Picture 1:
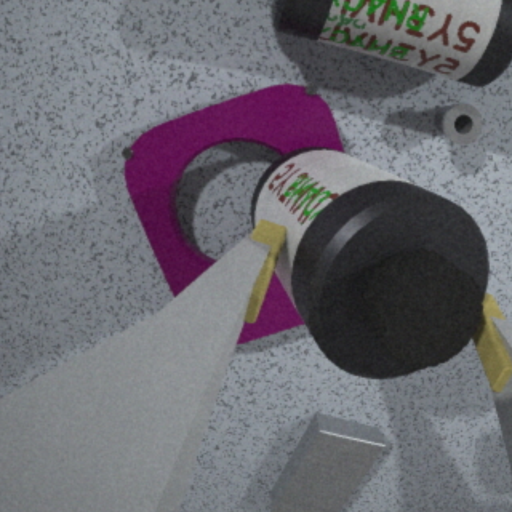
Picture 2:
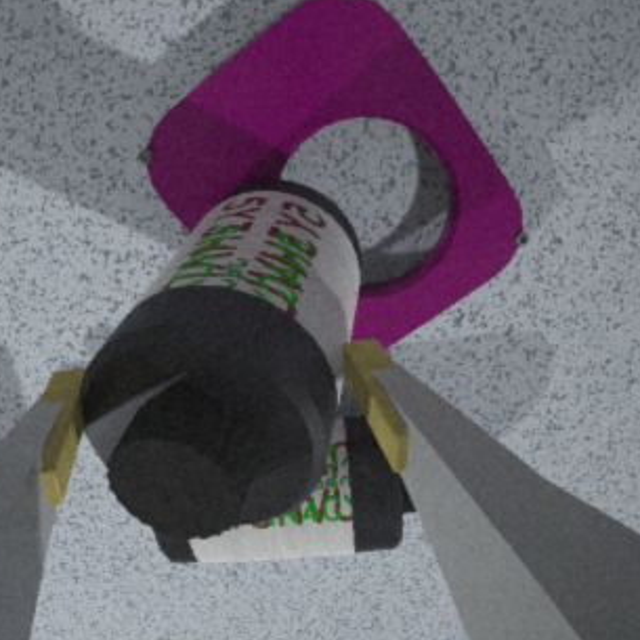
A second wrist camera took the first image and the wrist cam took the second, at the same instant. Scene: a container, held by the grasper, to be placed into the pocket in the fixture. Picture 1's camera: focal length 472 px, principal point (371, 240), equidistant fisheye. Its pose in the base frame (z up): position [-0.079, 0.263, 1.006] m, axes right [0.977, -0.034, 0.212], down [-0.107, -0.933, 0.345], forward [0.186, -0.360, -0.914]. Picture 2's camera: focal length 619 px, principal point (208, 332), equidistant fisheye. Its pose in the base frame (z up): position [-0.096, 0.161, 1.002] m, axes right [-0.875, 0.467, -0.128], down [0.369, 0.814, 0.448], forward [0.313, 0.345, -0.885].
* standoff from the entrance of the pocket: 8 mm
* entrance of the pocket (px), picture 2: (366, 209)

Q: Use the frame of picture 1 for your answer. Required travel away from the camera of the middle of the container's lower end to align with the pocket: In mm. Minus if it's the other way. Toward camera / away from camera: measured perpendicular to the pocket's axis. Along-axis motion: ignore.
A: 1
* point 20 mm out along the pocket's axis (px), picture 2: (375, 229)
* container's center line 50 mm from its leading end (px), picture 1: (360, 252)
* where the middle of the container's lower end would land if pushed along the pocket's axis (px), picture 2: (280, 247)
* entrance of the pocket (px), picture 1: (239, 209)
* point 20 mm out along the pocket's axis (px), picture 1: (236, 226)

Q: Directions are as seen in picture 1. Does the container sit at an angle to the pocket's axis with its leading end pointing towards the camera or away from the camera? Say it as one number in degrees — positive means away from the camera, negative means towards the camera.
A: 1

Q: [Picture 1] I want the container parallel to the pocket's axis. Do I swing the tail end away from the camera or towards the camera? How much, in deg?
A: away, 1 degree
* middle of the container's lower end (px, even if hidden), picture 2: (279, 256)
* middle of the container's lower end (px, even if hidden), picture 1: (311, 207)
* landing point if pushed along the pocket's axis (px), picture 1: (309, 202)

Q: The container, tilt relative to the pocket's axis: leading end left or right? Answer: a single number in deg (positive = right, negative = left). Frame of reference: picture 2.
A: 10

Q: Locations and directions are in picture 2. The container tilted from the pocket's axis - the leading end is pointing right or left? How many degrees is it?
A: right, 10 degrees
